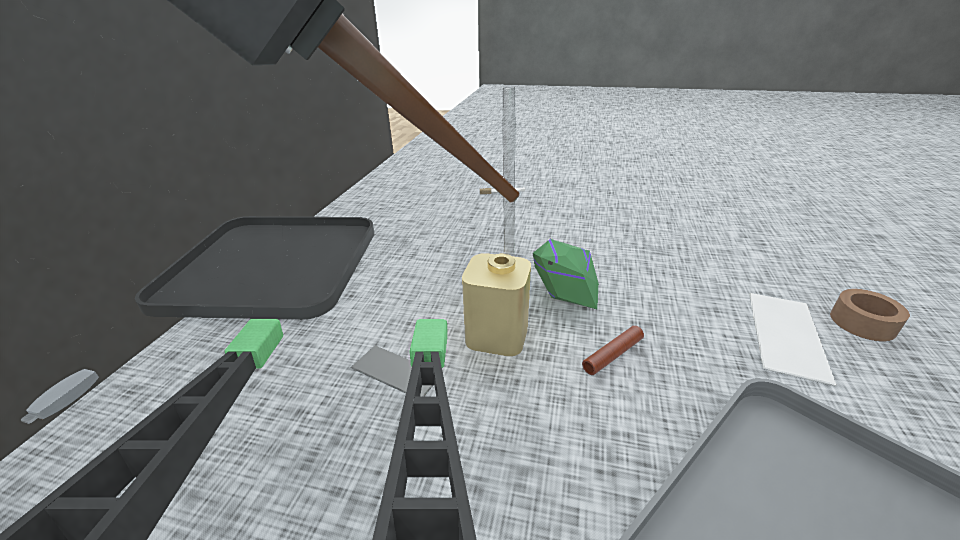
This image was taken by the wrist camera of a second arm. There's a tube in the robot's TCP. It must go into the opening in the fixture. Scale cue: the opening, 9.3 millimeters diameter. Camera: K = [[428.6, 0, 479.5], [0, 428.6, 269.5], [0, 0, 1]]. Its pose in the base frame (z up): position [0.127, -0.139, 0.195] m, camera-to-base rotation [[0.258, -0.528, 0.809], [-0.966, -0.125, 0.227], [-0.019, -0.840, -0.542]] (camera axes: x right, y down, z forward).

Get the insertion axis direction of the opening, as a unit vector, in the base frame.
[0.00, 0.00, -1.00]
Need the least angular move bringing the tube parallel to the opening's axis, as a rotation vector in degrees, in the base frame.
[2, -2, 0]
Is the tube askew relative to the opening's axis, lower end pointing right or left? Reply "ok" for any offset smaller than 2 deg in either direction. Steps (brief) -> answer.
Lower end at x=509, y=253
50 mm back along its center line: x=509, y=173
If it were straight, that would be at x=510, y=174
The difference has a component of 1.7 px left
At about 1.82 px/mm, that's 1.7 / 1.82 = 0.9 mm
Its tail end leans asin(0.9 / 50) = 1° that way, so its lower end points right
So: ok
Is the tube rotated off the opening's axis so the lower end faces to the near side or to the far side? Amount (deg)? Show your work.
If it were straight, the tube would be seen about 59° from end-on
It's seen about 62° from end-on
Its tail end leans 62 - 59 = 3° to the far side, so its lower end points to the near side
So: near side, 3 deg
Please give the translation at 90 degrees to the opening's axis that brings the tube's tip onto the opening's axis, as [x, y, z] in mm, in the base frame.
[-3.0, 4.0, 0.0]
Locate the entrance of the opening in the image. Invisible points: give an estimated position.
x=501, y=260
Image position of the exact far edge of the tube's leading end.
x=509, y=250
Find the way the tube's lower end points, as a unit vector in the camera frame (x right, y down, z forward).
[0.03, 0.86, 0.50]
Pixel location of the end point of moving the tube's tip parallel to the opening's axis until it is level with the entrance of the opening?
x=508, y=258
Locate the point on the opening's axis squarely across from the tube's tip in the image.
x=501, y=254
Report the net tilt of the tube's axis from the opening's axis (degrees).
3 deg
